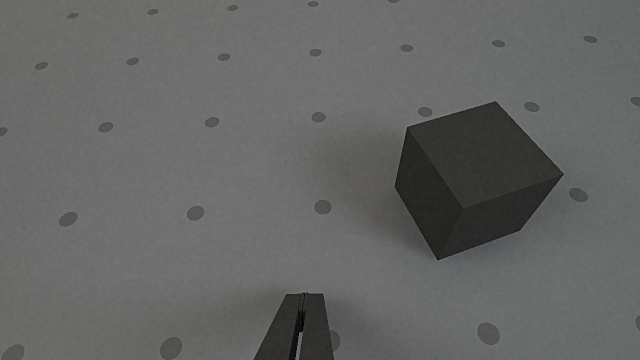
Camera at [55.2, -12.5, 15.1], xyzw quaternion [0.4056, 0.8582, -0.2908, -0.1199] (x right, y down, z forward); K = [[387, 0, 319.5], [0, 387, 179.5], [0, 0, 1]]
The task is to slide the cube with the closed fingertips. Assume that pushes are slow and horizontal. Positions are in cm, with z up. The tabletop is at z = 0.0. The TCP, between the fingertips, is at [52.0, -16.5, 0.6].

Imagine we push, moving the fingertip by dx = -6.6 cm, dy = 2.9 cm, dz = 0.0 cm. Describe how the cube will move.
It slides, and turns counterclockwise by about 25° (seen from above).

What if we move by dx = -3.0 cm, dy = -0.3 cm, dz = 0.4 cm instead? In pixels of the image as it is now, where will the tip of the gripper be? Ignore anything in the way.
[349, 238]

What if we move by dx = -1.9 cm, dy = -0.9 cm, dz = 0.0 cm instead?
[319, 252]
